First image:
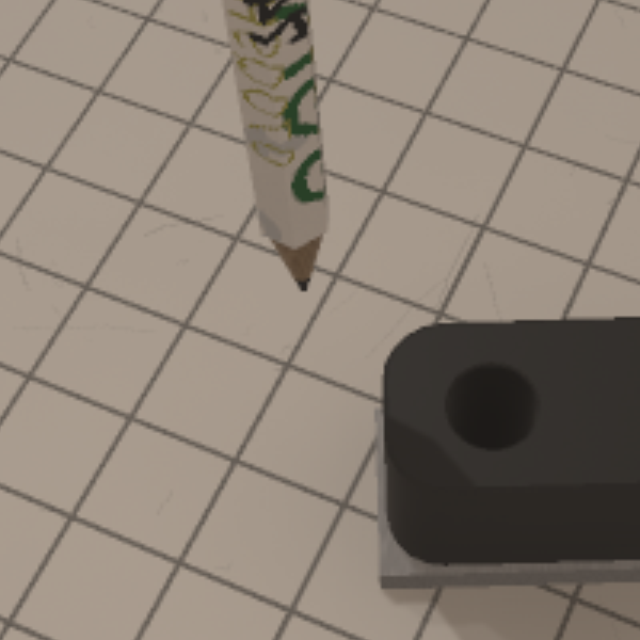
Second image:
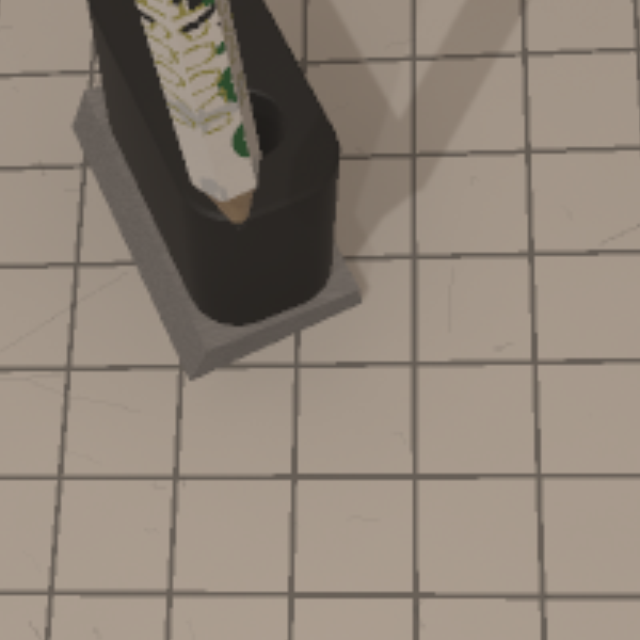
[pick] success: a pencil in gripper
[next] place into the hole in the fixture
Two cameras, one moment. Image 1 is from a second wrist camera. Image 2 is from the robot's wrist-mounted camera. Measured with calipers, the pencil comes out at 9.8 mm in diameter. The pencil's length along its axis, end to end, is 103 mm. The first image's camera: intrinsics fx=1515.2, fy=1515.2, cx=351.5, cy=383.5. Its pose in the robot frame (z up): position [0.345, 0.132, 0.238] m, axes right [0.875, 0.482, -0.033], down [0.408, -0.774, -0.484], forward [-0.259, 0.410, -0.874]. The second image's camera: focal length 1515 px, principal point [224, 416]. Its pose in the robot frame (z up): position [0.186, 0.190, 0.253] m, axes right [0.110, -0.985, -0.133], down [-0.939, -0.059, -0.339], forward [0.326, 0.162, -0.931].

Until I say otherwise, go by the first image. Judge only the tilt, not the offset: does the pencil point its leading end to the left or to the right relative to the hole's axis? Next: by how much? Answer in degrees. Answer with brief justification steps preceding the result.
Leading end at [303, 288]
50 mm back along its center line: [271, 39]
If it were straight, that would be at [275, 80]
The difference has a component of 6.0 px to the left
At about 9.33 px/mm, that's 6.0 / 9.33 = 0.6 mm
Its back end leans asin(0.6 / 50) = 1° that way, so its leading end points to the right
So: 1° right
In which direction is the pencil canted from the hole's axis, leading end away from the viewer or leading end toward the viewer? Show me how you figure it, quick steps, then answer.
If it were straight, the pencil would be seen about 26° from end-on
It's seen about 33° from end-on
Its back end leans 33 - 26 = 7° away from the viewer, so its leading end points toward the viewer
So: toward
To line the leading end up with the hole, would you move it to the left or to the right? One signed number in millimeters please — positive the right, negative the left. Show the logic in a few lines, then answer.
Leading end at [303, 288], hole at [492, 406]
Gap along the axis ≈ 17.5 mm
Pushed straight in, it lands at [311, 340]
Its miss has a component of 181.4 px to the left
Scale that way ≈ 6.87 px/mm
Offset = 181.4 / 6.87 = 26.4 mm
So: 26.4
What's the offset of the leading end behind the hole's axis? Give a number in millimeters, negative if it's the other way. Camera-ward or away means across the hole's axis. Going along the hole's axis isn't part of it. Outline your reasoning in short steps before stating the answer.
The first image: leading end at [303, 288], hole at [492, 406]
The second image: leading end at [241, 227], hole at [242, 124]
Let g be the gap along the axis, d the offset away from the first image's camera, and s the offset to the right in the first image
s ≈ -26.4 mm
In the first image it looks 12.1 mm out along the axis: 0.37 g + 0.92 d + 0.15 s = 12.1
In the second image it looks -14.1 mm out along the axis: 0.55 g - 0.29 d + 0.78 s = -14.1
Solving: g = 17.3 mm, d = 10.5 mm
So: 10.5
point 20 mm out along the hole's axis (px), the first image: [501, 350]
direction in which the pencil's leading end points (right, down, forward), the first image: [0.04, 0.48, 0.88]
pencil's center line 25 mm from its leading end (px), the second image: [218, 137]
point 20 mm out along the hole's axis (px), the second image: [240, 47]
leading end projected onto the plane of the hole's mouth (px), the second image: [243, 284]
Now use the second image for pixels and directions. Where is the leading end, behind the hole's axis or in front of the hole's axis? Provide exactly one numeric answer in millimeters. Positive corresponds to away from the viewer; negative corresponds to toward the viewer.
-28.4
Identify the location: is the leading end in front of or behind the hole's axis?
in front
